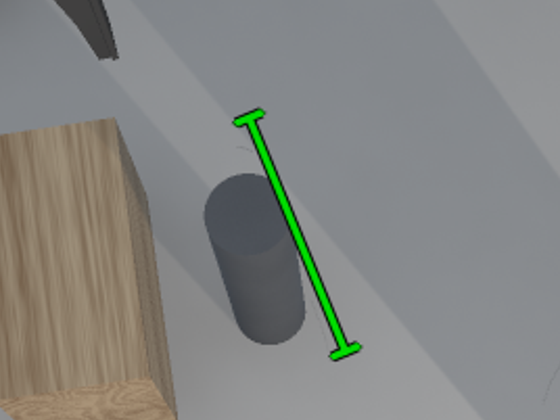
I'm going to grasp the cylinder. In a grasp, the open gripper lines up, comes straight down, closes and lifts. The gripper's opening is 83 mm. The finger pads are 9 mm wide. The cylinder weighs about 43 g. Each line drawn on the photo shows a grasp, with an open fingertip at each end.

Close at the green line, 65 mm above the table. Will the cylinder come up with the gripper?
No.
